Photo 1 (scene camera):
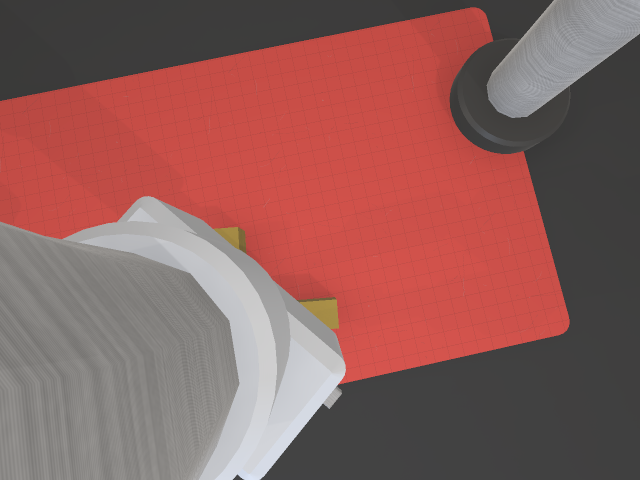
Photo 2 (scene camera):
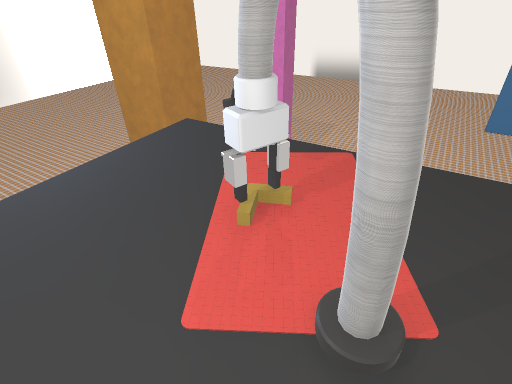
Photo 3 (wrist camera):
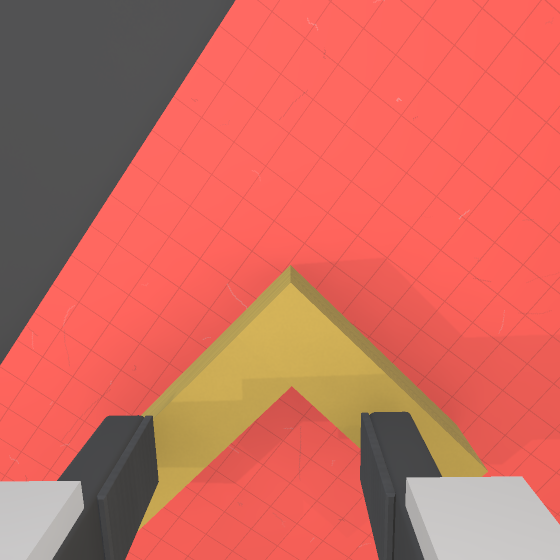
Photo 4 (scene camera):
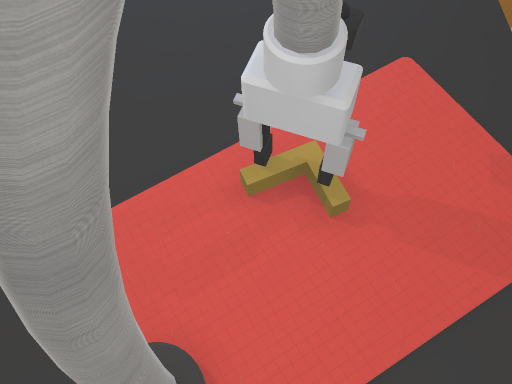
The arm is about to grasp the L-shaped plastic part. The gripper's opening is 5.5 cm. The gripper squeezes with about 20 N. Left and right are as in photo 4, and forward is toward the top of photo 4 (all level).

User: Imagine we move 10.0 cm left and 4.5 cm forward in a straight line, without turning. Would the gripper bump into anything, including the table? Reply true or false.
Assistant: false
